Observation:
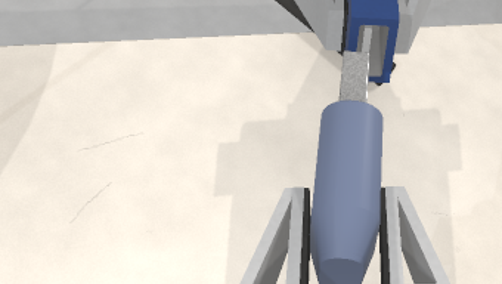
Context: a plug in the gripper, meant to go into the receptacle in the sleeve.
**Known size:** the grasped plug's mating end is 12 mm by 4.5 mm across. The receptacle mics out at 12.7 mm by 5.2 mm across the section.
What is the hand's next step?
Swing the plug's tail end 4° right and 6° towards the camera, pivoting on its tip. Move the plug 3.1 mm right and 2.5 mm towards the camera. Then guide it straight in.

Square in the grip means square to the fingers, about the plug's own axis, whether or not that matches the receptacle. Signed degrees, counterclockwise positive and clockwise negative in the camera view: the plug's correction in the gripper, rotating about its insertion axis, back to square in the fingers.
4°

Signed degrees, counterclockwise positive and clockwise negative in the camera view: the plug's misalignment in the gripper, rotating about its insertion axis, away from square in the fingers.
-4°

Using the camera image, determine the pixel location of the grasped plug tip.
(354, 72)

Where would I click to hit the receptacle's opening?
(371, 51)

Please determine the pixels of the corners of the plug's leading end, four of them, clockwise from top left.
(343, 49), (369, 52), (364, 93), (339, 91)

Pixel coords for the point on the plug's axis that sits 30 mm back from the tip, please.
(343, 234)

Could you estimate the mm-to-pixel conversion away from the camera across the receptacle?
4.0

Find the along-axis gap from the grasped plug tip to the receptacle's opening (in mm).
2.6 mm

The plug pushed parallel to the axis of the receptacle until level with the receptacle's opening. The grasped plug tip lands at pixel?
(354, 61)

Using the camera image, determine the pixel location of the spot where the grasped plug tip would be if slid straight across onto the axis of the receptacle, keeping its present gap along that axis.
(371, 61)

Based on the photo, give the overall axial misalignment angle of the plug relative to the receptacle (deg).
7°
